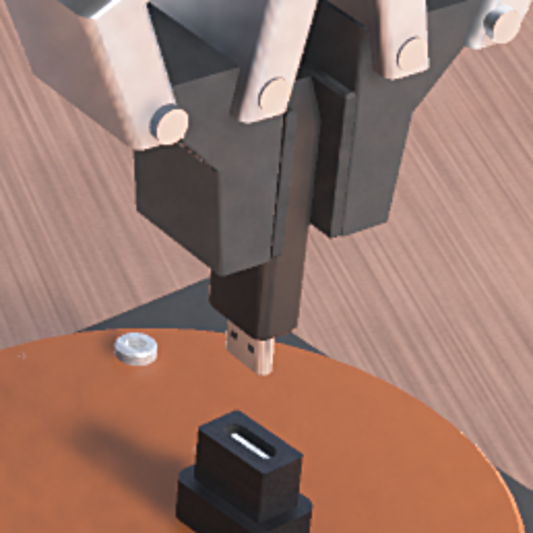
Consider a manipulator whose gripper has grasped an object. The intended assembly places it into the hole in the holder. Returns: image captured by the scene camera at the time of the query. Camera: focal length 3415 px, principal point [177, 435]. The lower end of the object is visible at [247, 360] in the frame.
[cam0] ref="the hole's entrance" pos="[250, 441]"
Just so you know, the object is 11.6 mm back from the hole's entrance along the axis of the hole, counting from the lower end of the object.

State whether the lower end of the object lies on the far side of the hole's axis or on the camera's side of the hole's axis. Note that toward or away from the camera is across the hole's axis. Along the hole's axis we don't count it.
Far side

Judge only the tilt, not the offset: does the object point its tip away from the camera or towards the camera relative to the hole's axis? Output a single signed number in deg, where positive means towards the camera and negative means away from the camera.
0

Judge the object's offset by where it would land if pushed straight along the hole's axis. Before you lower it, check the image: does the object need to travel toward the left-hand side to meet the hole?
No

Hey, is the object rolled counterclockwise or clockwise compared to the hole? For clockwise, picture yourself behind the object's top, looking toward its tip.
Clockwise

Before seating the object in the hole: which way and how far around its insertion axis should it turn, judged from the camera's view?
counterclockwise 5°
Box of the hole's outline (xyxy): [223, 424, 277, 458]
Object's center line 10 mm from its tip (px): [254, 295]
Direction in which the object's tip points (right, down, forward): [-0.07, 0.82, 0.57]
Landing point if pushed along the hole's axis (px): [240, 434]
